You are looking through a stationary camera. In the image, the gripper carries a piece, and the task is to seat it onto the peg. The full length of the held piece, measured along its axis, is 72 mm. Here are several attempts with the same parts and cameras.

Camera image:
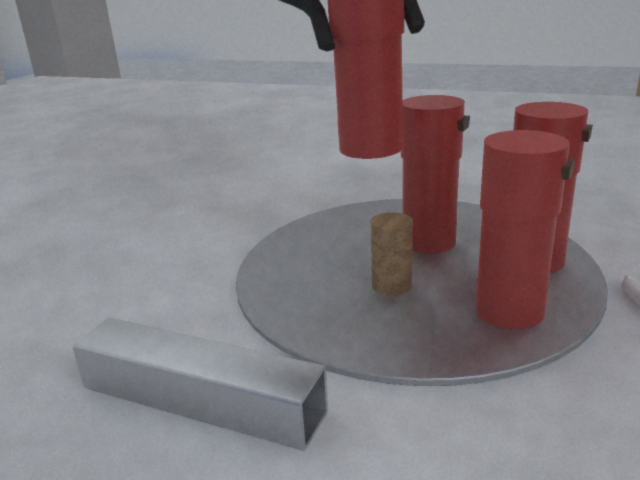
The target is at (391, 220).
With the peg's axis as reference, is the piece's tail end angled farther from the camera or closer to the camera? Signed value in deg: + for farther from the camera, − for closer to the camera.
-1
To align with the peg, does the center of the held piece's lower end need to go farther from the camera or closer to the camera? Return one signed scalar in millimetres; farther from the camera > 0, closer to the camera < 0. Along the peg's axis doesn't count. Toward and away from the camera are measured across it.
-11.3
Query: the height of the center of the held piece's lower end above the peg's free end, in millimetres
28.6 mm

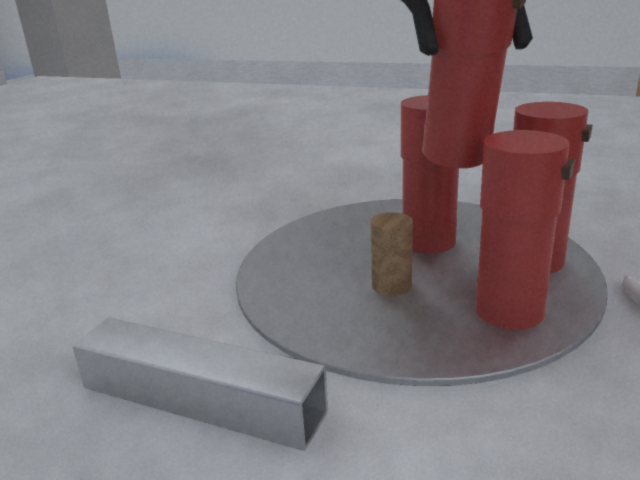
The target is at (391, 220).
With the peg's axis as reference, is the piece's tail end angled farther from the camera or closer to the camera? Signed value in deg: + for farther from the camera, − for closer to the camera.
-10
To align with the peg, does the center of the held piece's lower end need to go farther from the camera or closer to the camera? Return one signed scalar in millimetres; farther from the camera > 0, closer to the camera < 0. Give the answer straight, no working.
-9.2
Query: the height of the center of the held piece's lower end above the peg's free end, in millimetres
27.2 mm

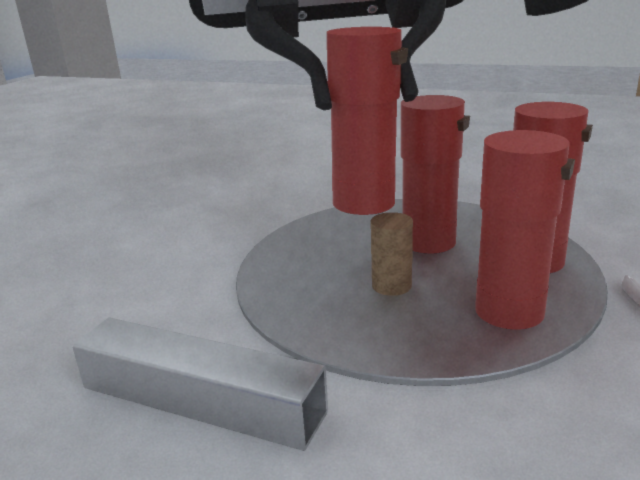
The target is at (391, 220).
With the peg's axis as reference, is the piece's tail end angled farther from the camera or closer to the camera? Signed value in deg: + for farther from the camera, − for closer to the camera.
0
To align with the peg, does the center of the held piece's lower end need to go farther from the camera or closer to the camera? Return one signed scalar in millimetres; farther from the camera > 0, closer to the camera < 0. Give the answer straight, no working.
-8.8
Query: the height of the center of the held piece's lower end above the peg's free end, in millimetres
4.8 mm

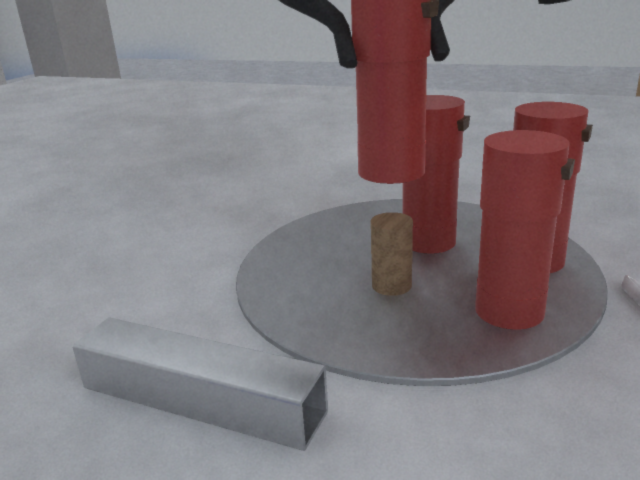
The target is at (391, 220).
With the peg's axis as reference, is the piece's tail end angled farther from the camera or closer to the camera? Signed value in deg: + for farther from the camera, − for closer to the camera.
0
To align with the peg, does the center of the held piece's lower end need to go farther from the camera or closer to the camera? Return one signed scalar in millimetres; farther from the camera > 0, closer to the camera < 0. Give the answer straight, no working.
0.0
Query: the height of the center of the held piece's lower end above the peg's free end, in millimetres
21.8 mm

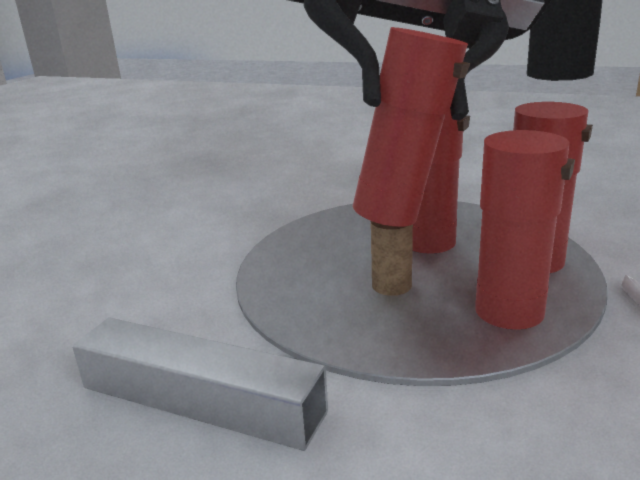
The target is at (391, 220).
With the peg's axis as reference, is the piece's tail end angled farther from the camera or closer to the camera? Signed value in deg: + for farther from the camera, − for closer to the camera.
+3
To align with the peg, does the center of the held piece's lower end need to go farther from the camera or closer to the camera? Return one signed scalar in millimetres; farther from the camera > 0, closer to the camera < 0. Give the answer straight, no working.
+3.8
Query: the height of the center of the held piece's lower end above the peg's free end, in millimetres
5.3 mm

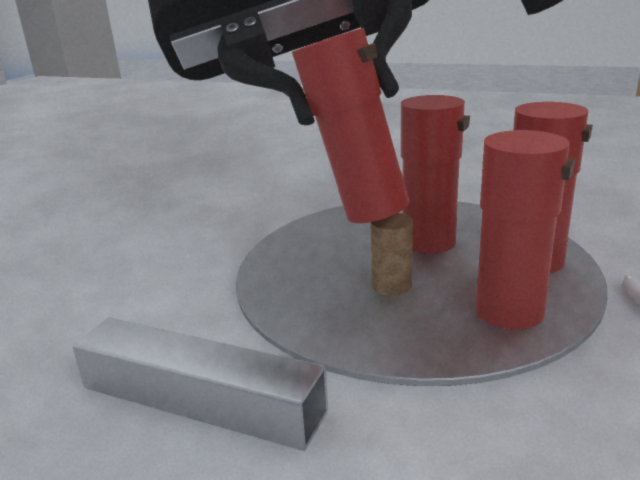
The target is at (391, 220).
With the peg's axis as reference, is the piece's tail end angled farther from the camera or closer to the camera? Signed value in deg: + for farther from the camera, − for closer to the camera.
+5
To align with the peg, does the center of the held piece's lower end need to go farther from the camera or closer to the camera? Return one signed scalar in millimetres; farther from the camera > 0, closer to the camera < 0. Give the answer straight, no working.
+0.7
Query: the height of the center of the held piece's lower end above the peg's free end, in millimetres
5.3 mm

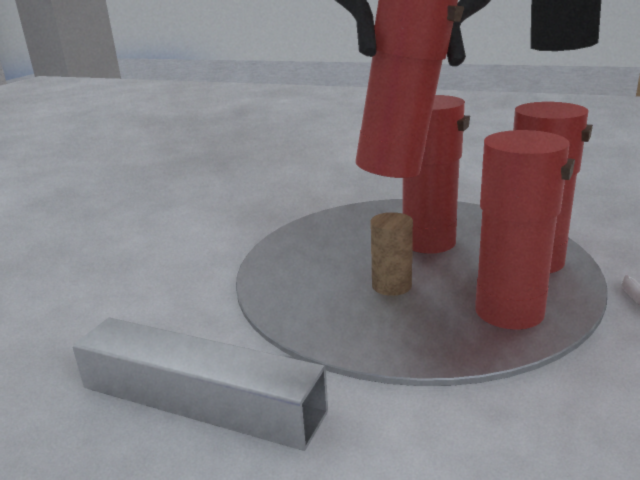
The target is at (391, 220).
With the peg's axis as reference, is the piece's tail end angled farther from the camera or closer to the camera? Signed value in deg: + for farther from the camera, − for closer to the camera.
+2
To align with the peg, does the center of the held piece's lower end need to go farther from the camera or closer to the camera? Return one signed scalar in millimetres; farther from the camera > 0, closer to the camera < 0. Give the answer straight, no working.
-4.5
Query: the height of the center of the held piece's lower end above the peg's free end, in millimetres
22.5 mm

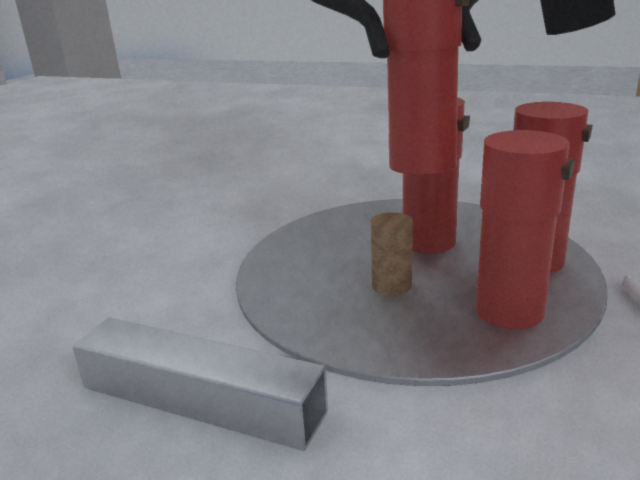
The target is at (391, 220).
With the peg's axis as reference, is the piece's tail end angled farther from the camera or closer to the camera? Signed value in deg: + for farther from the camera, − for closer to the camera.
+4
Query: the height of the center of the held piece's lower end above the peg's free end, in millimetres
23.8 mm
